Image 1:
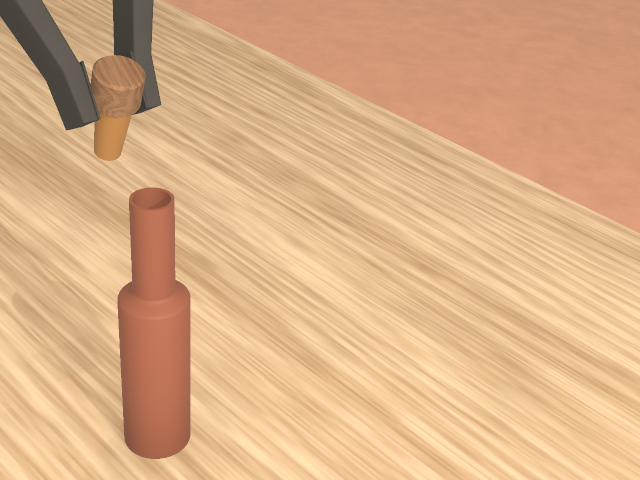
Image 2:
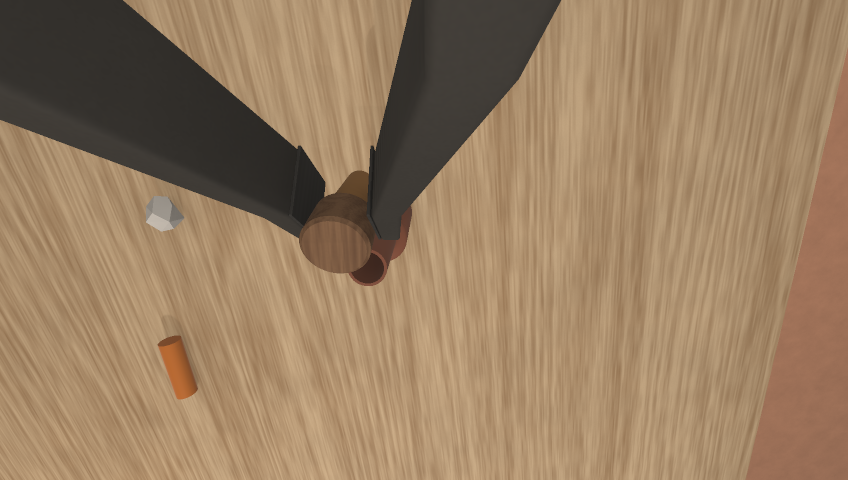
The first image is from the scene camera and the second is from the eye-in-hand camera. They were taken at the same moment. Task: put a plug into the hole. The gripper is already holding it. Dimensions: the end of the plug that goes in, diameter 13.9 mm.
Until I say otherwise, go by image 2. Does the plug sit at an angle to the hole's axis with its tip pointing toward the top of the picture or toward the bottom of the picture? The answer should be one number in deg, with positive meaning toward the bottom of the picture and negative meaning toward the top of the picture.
-19

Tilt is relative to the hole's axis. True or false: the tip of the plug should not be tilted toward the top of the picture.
True

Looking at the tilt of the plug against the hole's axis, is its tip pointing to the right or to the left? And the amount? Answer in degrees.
0°

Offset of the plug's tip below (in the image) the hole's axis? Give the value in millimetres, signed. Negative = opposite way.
-36

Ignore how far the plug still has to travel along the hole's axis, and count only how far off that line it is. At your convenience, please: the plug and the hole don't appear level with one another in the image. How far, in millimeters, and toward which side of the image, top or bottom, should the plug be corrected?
Toward the bottom, 36 mm
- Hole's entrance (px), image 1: [151, 198]
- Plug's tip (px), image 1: [107, 151]
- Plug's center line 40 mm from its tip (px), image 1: [118, 75]
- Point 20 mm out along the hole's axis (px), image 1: [150, 152]
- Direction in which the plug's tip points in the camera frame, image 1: [-0.27, 0.64, 0.72]
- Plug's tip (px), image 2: [360, 183]
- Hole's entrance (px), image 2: [367, 267]
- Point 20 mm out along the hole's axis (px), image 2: [357, 287]
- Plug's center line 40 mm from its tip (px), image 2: [336, 243]
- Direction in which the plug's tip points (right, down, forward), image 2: [0.00, -0.57, 0.82]
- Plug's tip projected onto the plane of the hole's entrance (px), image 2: [362, 182]
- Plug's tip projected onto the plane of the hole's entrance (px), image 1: [107, 158]

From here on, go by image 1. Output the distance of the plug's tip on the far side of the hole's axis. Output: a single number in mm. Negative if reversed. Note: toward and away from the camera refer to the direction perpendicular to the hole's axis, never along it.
32
